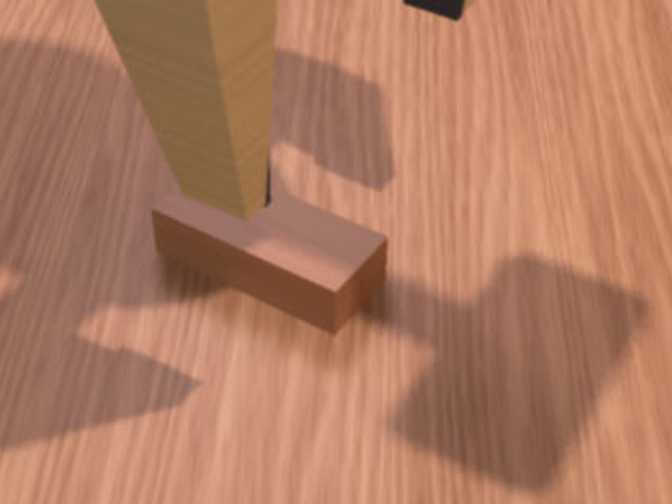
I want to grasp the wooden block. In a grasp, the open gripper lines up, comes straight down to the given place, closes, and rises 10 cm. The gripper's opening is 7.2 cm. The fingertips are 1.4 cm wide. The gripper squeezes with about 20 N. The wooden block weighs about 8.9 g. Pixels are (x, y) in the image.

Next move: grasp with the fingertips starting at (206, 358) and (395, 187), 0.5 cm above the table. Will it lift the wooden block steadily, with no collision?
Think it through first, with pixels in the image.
Way in: clear.
The fingers overlap it by 0.9 cm from their tips.
Width at the pads: 2.2 cm
Once gripped, the pads press on it head-on.
Weight: about 8.9 g
Center of mass: (269, 244), 1.0 cm horizontally from the middle of where it's gripped
The pads can hold that.
Answer: Yes.
